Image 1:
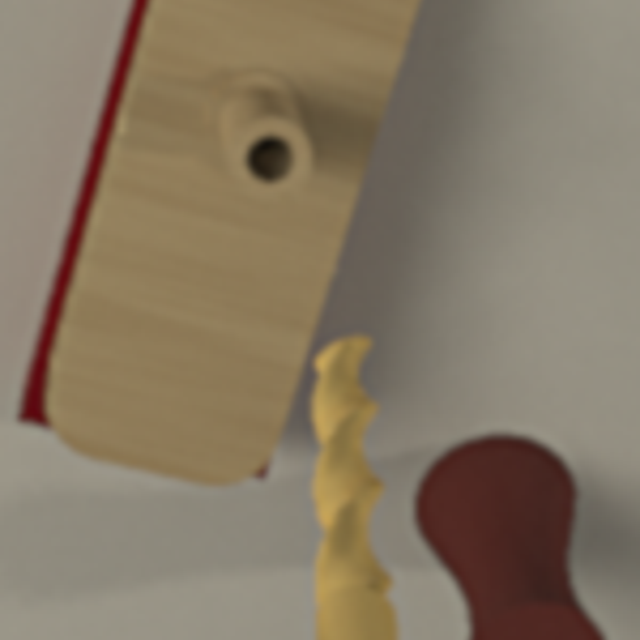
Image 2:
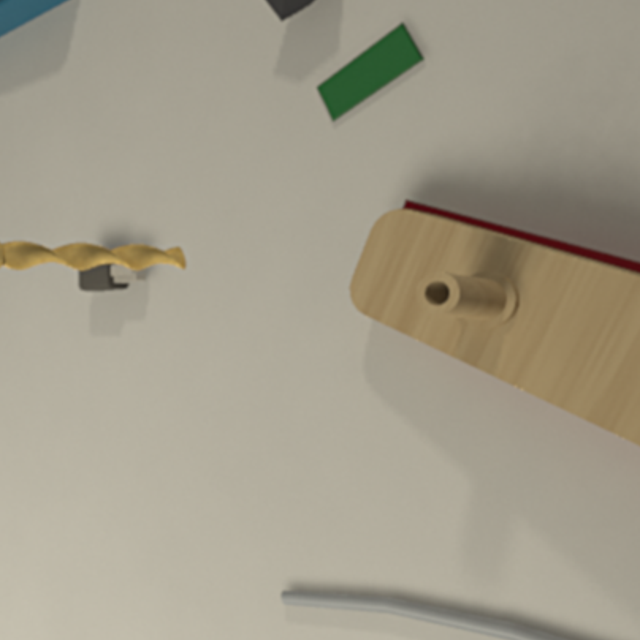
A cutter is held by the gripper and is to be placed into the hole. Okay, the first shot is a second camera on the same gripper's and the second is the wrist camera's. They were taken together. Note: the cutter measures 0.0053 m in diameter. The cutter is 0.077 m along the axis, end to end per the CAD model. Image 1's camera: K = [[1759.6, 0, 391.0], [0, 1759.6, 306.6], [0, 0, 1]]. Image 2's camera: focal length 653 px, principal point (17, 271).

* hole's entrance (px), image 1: (270, 159)
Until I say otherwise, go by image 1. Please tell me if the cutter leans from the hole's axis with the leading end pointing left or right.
right
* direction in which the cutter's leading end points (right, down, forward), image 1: [-0.04, -0.38, 0.92]
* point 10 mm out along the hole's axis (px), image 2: (412, 289)
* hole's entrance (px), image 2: (437, 293)
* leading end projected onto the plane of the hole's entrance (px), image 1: (271, 141)
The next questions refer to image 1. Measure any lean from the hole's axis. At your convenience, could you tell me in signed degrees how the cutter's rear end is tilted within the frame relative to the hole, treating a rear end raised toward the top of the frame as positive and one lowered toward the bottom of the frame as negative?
-3.7°
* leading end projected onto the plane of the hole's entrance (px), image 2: (427, 291)
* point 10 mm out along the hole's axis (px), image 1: (276, 178)
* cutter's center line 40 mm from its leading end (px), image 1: (355, 597)
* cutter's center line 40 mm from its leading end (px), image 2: (10, 255)
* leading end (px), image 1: (343, 352)
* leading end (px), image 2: (180, 257)
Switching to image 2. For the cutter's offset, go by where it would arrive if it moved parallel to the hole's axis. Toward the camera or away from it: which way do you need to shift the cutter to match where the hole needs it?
Toward
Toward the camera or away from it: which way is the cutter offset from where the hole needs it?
Away
